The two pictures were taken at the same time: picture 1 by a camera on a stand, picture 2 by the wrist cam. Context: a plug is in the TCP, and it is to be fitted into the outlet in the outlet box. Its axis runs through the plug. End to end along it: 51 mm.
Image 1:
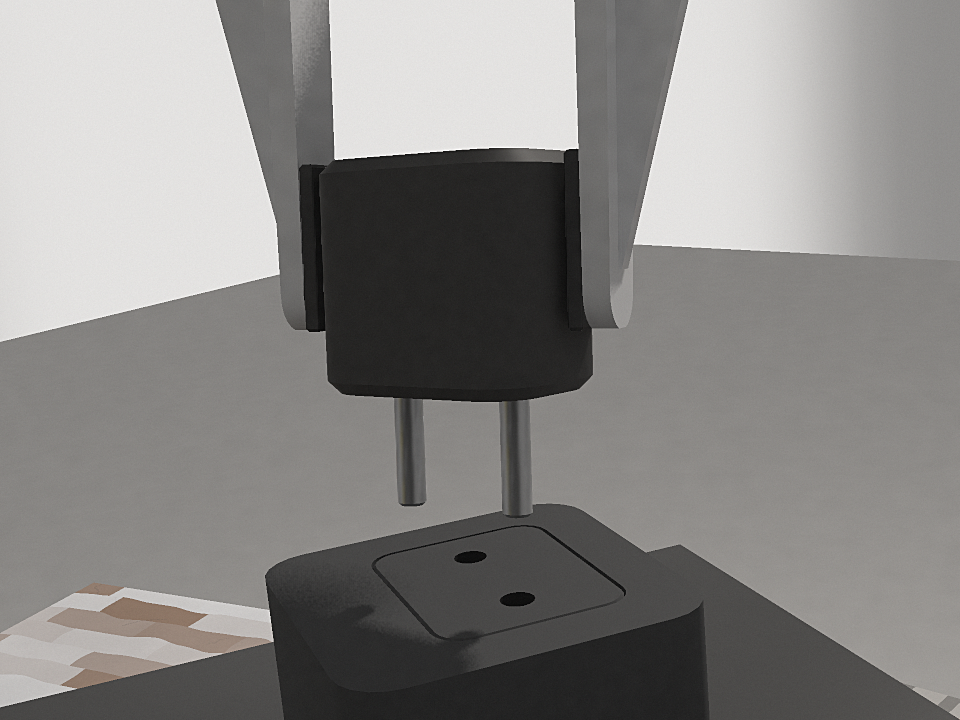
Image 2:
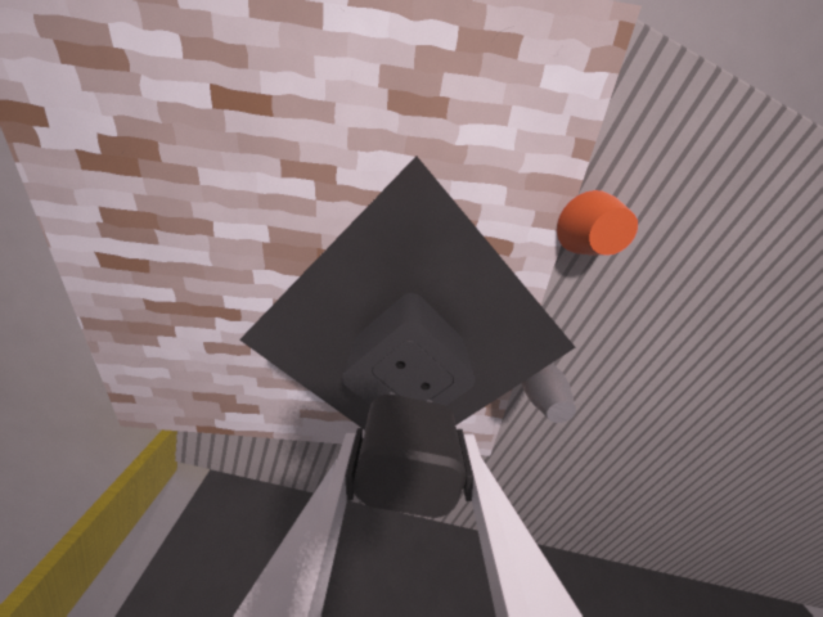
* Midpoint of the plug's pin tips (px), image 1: (463, 510)
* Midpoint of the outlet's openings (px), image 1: (492, 577)
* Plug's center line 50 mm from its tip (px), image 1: (451, 164)
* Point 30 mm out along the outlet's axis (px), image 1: (475, 385)
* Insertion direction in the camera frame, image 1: [0.09, 0.97, 0.24]
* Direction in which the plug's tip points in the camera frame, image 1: [0.03, 1.00, 0.09]
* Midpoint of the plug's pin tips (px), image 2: (410, 399)
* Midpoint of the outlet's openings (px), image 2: (413, 375)
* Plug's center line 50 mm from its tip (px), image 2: (409, 484)
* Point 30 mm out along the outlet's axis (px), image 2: (413, 419)
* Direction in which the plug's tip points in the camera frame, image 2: [0.00, -0.28, 0.96]
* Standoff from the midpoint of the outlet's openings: 12.4 mm
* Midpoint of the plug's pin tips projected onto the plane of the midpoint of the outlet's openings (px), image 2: (410, 382)
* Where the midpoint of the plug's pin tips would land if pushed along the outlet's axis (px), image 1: (471, 588)
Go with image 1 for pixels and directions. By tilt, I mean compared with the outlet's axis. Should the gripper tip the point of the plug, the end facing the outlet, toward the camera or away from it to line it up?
Away from it
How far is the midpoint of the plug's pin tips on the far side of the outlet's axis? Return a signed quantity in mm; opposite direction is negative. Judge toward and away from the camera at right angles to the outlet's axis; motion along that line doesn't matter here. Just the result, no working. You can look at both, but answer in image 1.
-3.5
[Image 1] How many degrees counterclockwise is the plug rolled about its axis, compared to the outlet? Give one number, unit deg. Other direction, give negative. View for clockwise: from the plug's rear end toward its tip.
34
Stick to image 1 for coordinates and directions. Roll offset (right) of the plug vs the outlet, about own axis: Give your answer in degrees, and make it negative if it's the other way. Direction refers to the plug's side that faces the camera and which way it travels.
34
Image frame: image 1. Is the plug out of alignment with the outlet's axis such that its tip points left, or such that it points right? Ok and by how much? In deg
Left, 3 degrees
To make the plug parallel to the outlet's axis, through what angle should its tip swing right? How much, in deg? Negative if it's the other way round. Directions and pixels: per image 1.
3
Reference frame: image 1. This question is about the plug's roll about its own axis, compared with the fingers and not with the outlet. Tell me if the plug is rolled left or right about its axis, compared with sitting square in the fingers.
Left
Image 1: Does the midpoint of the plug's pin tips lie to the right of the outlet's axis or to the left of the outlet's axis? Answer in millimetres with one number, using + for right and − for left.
-3.4
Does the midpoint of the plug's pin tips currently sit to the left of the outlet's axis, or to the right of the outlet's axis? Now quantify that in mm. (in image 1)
Left, 3.4 mm
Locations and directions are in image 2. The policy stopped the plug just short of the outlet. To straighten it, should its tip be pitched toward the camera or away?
Its tip should be pitched toward the camera.
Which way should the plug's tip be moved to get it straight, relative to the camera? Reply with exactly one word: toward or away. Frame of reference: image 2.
toward
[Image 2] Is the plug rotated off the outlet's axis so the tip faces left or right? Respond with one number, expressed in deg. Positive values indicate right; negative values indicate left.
0
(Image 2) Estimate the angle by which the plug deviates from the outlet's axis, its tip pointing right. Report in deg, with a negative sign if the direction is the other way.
0
